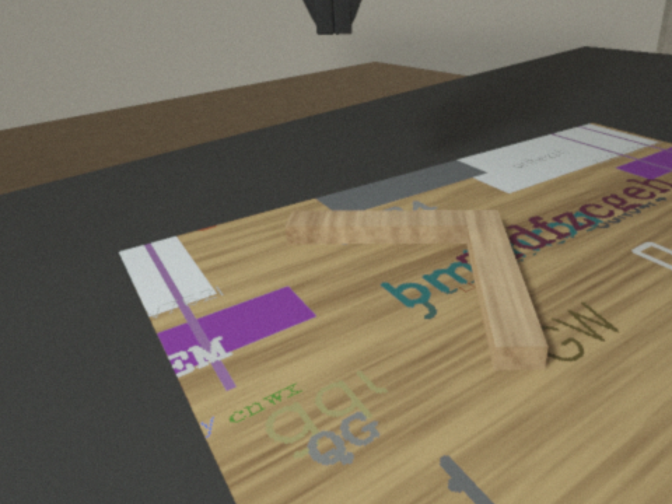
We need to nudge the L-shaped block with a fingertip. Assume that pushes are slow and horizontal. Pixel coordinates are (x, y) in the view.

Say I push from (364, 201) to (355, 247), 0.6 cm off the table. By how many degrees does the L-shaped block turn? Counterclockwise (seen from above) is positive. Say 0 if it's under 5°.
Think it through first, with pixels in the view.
In the view, it goes mostly down.
The center of mass is at (437, 250).
The push's line passes left of the center of mass.
Pushing down, left of the center of mass, turns it counterclockwise.
Answer: 24
